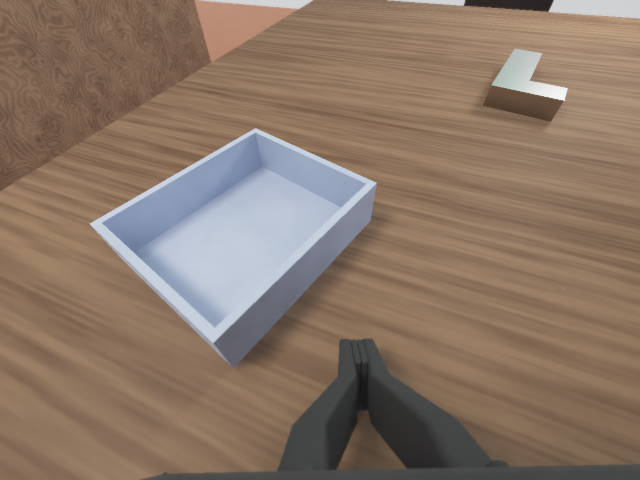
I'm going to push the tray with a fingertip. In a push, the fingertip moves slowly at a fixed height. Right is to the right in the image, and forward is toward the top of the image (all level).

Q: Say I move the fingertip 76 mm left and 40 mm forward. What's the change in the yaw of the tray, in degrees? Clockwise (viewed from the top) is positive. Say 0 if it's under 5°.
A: 31

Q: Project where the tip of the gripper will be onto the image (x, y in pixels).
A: (198, 279)
